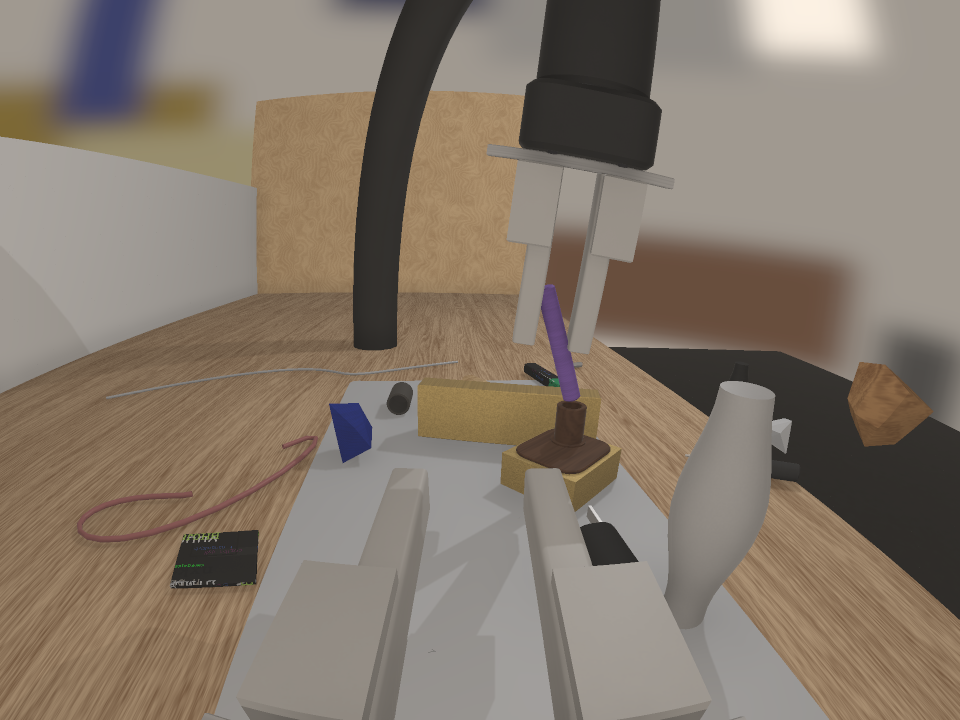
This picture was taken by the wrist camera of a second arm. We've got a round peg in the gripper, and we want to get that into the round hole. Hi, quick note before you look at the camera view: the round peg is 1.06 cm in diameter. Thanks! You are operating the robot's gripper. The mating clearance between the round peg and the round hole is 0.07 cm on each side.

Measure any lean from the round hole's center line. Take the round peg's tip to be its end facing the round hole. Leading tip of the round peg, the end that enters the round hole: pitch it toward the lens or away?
Toward the lens
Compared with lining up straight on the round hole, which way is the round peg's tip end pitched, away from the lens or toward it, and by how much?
Away from the lens, 6°
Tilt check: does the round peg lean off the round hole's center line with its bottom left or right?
right
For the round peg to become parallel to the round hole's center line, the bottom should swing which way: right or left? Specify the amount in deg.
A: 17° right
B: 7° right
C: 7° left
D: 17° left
D
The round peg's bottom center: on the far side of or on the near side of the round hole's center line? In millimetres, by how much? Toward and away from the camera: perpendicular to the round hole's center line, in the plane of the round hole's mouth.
near side, 1.4 mm
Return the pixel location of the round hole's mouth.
(572, 405)
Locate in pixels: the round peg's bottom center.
(571, 398)
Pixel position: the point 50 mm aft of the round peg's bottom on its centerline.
(553, 318)
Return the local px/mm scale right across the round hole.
1.7
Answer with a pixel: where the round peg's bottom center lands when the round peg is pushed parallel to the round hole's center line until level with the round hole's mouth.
(571, 405)
